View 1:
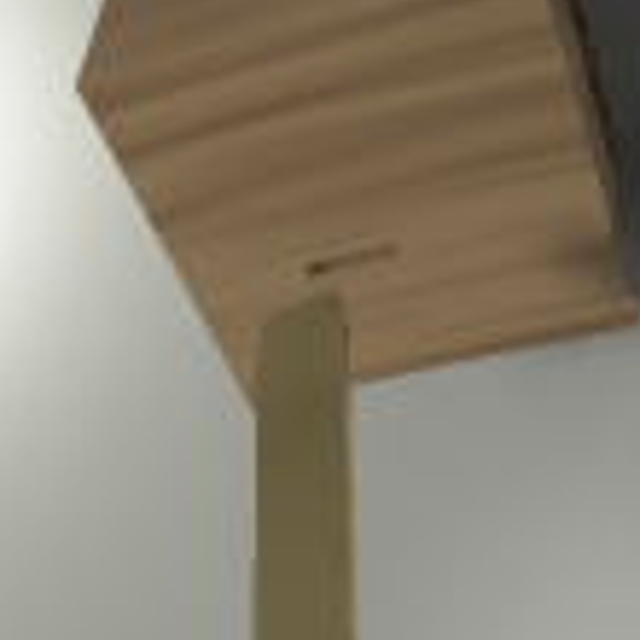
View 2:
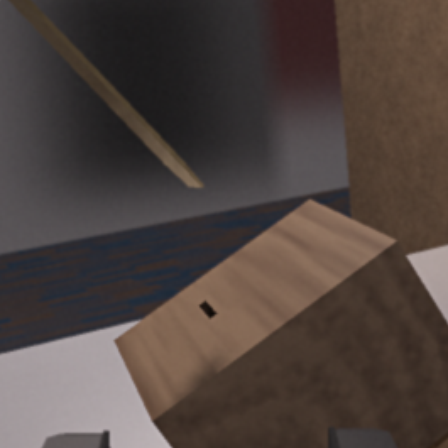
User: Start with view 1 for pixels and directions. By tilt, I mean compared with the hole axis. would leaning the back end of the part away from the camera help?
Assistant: no
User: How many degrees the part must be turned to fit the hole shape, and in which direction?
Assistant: 9° clockwise
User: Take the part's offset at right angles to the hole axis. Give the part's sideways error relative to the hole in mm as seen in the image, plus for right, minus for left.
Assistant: -6 mm
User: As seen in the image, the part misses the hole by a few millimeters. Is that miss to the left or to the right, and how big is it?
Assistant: To the left, 6 mm
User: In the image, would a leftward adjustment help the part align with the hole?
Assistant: No
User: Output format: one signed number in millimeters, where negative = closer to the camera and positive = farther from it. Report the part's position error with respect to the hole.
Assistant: -14
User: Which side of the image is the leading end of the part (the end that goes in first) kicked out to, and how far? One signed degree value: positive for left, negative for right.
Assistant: 3°
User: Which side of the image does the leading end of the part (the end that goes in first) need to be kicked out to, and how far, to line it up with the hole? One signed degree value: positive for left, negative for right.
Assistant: -3°
